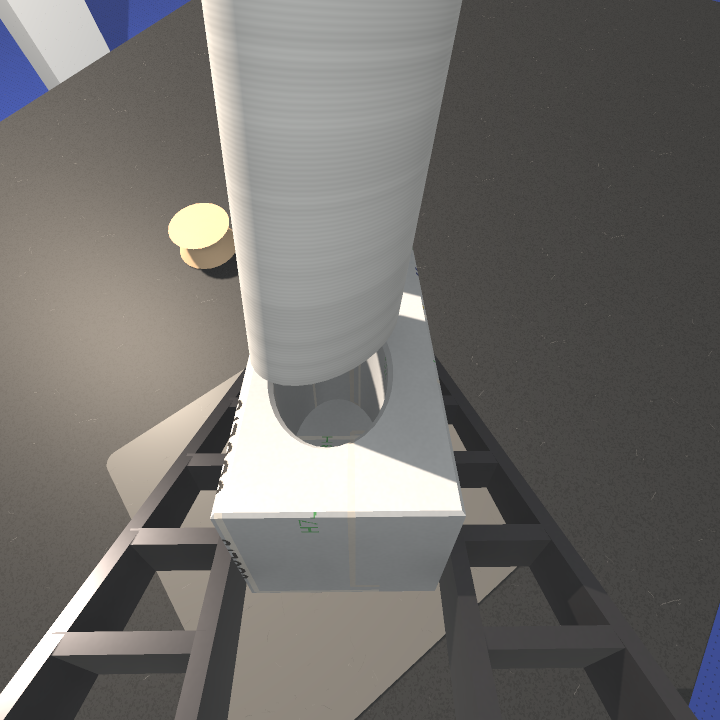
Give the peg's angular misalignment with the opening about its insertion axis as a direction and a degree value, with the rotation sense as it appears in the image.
clockwise 37 deg
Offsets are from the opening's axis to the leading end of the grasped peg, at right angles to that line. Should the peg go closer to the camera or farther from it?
Closer
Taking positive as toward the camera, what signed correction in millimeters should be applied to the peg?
+3.6 mm
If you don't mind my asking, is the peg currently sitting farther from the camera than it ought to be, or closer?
farther
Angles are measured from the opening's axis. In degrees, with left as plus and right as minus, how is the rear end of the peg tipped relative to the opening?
-5°
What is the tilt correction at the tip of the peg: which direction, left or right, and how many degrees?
Right, 5°
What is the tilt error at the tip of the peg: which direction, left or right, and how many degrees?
Left, 5°
